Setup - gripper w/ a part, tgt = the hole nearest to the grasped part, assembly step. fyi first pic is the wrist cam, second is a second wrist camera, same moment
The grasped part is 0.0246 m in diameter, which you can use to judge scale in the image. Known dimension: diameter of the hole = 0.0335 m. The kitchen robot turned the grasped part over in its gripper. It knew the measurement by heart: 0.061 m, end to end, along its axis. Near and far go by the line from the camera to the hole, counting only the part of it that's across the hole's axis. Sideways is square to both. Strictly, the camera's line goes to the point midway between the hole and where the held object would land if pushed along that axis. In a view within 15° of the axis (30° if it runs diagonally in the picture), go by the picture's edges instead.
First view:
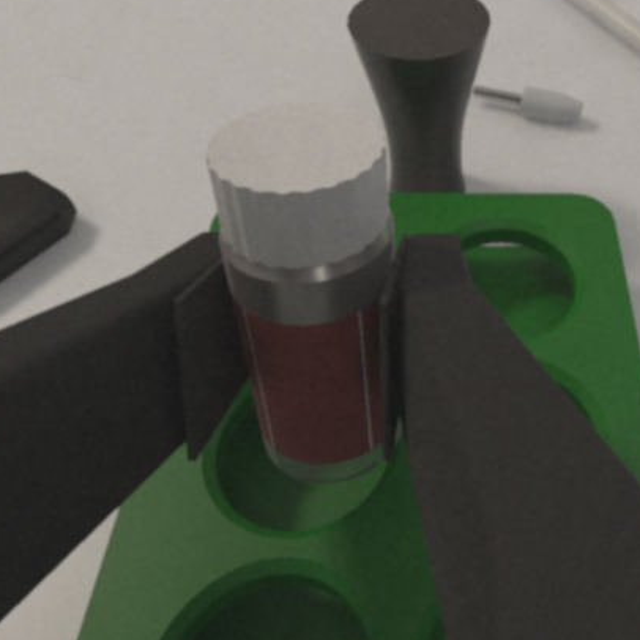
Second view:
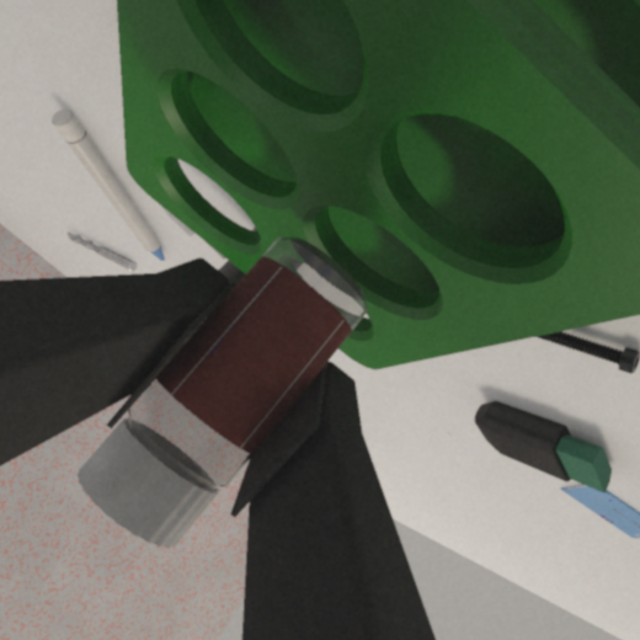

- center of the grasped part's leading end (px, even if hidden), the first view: (335, 430)
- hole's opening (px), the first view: (303, 439)
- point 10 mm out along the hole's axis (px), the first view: (294, 413)
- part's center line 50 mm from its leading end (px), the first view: (305, 207)
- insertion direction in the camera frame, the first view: [-0.02, 0.70, 0.72]
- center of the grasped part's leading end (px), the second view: (327, 269)
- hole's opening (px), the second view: (370, 266)
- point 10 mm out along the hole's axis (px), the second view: (345, 299)
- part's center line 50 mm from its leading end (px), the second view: (167, 461)
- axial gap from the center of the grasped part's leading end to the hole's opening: 8.2 mm
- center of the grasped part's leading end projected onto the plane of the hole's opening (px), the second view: (349, 242)
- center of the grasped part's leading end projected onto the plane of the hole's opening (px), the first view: (340, 451)
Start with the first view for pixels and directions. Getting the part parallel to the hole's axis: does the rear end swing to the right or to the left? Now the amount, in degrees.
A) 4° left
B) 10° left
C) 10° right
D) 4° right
A
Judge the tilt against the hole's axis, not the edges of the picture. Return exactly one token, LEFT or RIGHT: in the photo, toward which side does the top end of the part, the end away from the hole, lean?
RIGHT
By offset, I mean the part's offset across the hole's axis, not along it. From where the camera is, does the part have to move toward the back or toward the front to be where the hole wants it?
back
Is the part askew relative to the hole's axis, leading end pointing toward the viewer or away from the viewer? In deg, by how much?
toward, 8°
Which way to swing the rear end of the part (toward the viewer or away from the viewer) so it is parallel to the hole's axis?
toward
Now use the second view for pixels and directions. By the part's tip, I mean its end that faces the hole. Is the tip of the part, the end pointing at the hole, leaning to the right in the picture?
Yes
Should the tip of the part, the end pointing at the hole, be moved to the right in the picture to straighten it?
No
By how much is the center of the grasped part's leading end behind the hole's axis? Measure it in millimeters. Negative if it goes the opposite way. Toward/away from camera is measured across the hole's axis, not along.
-3.4
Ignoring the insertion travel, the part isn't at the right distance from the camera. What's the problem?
It's too close to the camera.
